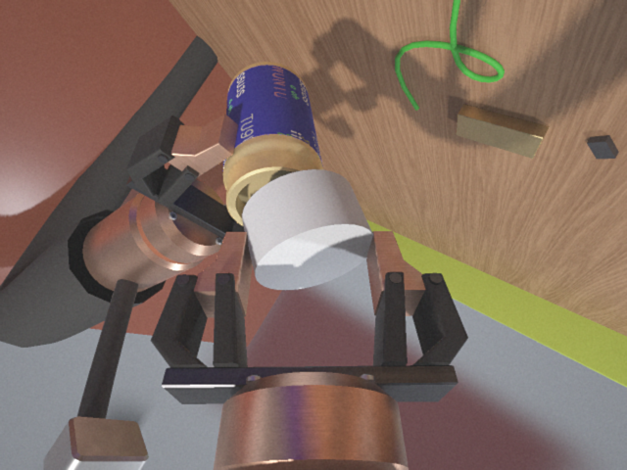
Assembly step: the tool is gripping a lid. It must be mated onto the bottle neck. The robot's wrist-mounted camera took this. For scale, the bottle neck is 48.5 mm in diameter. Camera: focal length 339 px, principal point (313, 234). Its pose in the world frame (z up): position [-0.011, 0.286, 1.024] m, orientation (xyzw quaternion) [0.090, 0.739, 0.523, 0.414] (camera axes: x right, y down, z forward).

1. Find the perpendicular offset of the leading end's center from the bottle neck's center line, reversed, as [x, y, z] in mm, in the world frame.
[7.4, -3.2, 8.0]
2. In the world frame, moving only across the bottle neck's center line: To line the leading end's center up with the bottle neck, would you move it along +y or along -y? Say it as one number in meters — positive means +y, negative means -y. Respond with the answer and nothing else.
-0.003
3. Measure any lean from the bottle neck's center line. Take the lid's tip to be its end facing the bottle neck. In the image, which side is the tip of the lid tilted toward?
Left
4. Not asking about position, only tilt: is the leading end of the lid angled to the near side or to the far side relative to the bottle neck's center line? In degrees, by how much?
Near side, 5°
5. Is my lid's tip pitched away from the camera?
No.
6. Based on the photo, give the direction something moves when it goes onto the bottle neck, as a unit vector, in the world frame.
[0.73, 0.00, -0.68]
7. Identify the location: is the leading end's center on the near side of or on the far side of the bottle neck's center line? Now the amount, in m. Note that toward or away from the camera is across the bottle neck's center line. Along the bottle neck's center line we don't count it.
Near side, 0.004 m
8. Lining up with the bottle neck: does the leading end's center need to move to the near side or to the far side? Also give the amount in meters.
Far side, 0.004 m
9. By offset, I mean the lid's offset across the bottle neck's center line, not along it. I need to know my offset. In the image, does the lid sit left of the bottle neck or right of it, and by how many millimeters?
Right of it, 11 mm
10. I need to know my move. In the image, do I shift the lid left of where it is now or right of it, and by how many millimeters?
Left of it, 11 mm
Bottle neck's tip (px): (276, 205)
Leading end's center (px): (298, 209)
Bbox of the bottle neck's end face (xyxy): [228, 170, 322, 233]
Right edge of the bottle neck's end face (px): (322, 201)
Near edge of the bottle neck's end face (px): (271, 170)
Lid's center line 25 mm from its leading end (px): (314, 253)
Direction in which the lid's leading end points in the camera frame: [-0.29, -0.82, 0.49]
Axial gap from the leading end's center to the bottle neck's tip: 0.007 m
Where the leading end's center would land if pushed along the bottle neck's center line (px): (297, 198)
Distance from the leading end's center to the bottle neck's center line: 0.011 m
